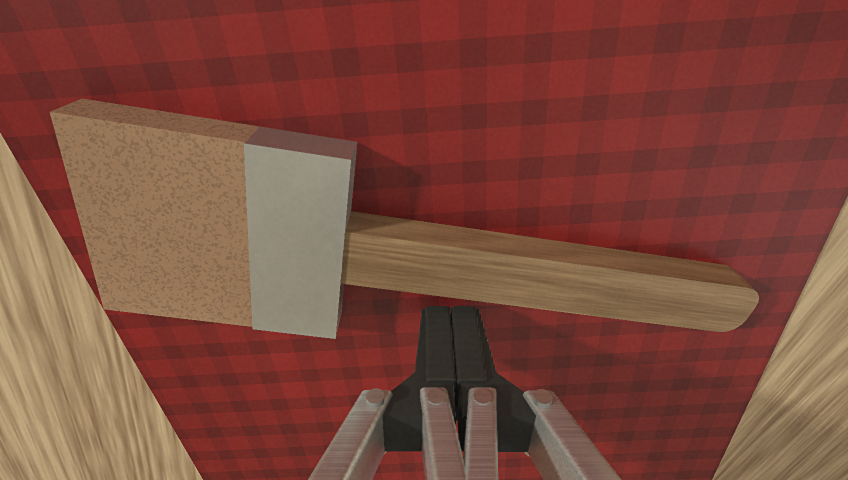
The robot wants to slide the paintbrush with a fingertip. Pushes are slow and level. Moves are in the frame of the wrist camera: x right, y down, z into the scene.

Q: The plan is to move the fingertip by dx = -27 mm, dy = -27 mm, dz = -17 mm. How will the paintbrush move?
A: It slides, and turns counterclockwise by about 10° (seen from above).

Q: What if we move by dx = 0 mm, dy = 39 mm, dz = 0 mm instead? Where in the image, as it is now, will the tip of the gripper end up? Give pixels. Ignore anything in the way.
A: (449, 444)
